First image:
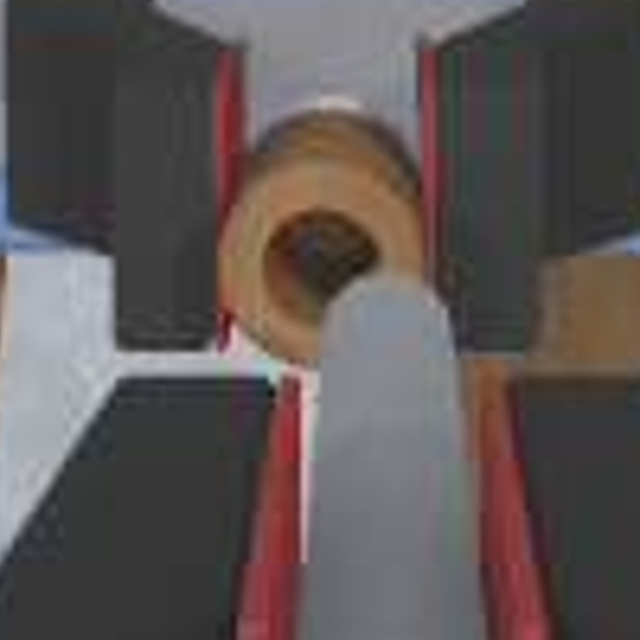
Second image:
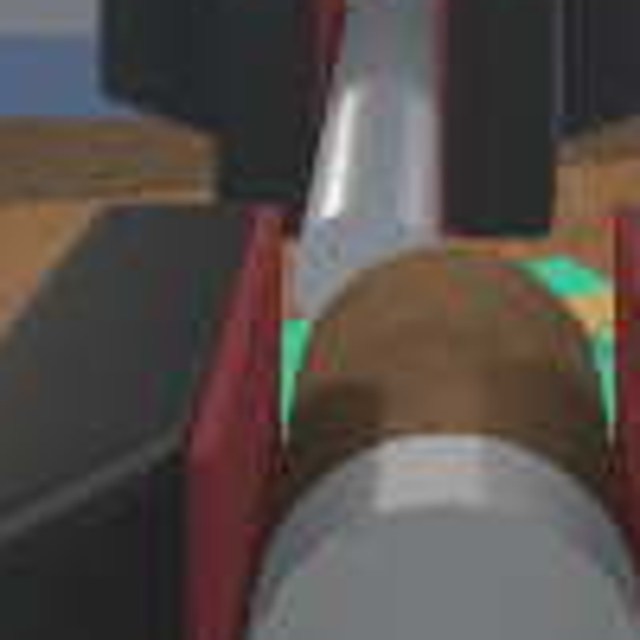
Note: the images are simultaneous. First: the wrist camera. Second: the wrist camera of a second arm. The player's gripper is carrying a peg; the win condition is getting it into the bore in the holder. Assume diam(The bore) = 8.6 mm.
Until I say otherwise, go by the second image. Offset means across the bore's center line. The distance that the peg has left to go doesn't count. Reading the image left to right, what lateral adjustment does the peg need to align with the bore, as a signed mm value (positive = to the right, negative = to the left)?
+5 mm
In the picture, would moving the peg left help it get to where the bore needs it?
No
